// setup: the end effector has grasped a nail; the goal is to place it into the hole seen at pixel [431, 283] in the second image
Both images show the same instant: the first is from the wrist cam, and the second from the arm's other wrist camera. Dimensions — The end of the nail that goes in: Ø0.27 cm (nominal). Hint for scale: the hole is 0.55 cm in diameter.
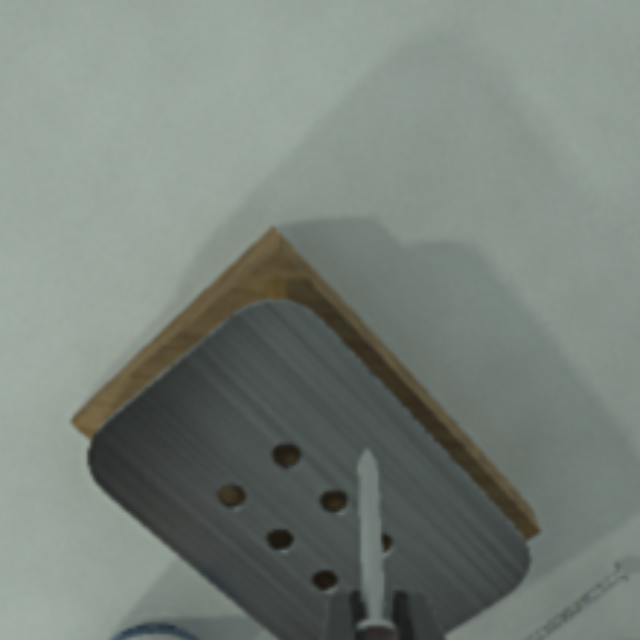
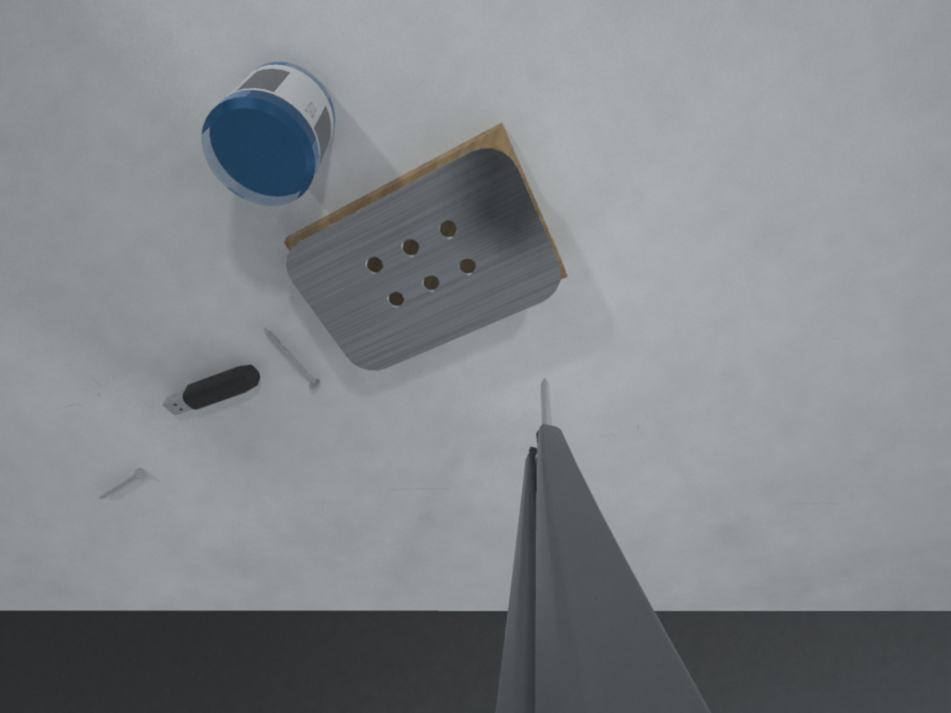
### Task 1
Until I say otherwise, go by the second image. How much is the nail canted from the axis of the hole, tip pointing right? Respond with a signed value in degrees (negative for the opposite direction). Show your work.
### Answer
Tip at (544, 378)
20 mm back along its center line: (546, 416)
If it were straight, that would be at (551, 420)
The difference has a component of 5.4 px left
At about 3.85 px/mm, that's 5.4 / 3.85 = 1.4 mm
Its back end leans asin(1.4 / 20) = 4° that way, so its tip points right
=> +4
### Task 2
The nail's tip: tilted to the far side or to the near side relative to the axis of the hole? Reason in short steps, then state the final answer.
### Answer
If it were straight, the nail would be seen about 34° from end-on
It's seen about 30° from end-on
Its back end leans 34 - 30 = 4° to the near side, so its tip points to the far side
=> far side
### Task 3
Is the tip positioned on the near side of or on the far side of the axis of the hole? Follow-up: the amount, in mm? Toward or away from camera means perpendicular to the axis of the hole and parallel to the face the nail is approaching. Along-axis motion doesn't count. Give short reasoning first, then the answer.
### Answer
The second image: tip at (544, 378), hole at (431, 283)
The first image: tip at (366, 448), hole at (334, 502)
Let g be the gap along the axis, d the offset away from the second image's camera, and s the offset to the right in the second image
s ≈ 37.5 mm
In the second image it looks 18.0 mm out along the axis: 0.41 g + 0.88 d - 0.23 s = 18.0
In the first image it looks -7.5 mm out along the axis: 0.58 g - 0.12 d - 0.81 s = -7.5
Solving: g = 41.7 mm, d = 10.8 mm
=> far side, 10.8 mm
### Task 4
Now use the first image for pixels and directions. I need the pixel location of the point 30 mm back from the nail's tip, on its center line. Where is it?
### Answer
(373, 594)
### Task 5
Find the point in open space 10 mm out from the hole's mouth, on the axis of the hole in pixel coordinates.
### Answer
(336, 532)
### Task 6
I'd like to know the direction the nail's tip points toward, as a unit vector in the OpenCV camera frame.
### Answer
[0.07, -0.59, 0.81]
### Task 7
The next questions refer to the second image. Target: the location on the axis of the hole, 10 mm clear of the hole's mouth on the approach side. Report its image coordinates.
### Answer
(428, 295)
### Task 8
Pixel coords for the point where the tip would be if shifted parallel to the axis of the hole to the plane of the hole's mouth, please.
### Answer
(534, 314)
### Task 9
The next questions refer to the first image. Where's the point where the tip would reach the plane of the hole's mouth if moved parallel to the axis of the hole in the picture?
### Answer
(348, 325)
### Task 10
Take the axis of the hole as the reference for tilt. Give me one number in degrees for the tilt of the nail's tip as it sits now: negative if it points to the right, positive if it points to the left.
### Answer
-3°
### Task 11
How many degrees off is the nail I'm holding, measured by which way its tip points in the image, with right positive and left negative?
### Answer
3°
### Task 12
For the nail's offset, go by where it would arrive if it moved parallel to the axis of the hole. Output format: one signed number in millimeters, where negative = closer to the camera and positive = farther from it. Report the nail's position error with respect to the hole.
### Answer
-38.5
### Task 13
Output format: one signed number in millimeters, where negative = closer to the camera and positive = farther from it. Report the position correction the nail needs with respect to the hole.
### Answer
38.5
